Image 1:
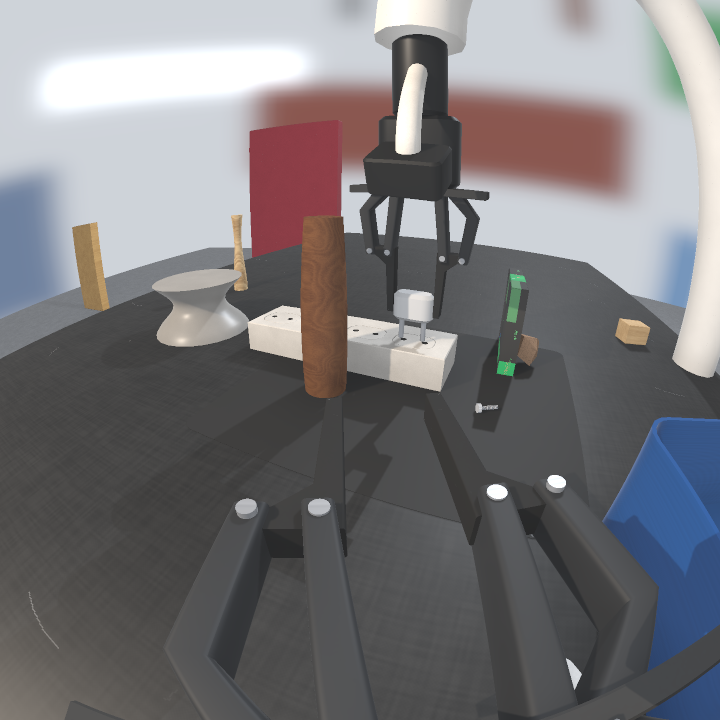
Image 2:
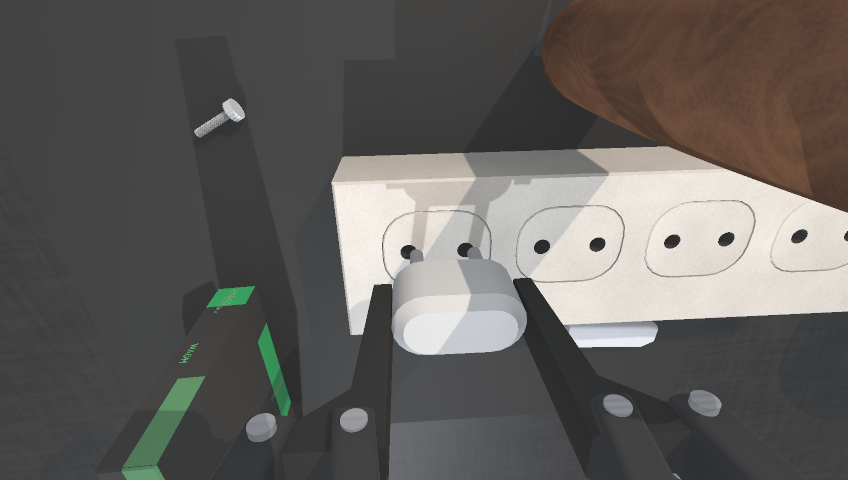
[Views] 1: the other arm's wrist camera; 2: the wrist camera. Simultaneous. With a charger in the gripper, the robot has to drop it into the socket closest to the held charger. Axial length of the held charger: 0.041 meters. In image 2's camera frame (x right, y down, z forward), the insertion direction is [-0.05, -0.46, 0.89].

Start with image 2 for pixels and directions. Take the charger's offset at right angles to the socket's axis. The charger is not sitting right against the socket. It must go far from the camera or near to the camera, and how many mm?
Near to the camera, by 1 mm.
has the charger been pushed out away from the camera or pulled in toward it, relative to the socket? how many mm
pushed out away from the camera, 1 mm
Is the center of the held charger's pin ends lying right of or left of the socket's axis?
right
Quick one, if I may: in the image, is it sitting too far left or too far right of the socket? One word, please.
right
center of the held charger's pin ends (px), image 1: (411, 339)
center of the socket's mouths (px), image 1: (414, 341)
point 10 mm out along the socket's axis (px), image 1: (415, 330)
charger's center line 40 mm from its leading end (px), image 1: (414, 294)
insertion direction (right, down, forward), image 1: [-0.02, 0.90, 0.43]
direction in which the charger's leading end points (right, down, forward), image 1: [-0.01, 0.89, 0.45]
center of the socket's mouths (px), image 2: (437, 251)
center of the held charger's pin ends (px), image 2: (445, 253)
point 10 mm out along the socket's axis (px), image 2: (439, 266)
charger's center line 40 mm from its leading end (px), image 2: (460, 329)
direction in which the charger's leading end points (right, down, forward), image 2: [-0.05, -0.44, 0.90]
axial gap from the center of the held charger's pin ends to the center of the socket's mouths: 1 mm
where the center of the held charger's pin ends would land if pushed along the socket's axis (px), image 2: (444, 251)
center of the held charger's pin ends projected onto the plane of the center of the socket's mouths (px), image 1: (411, 340)
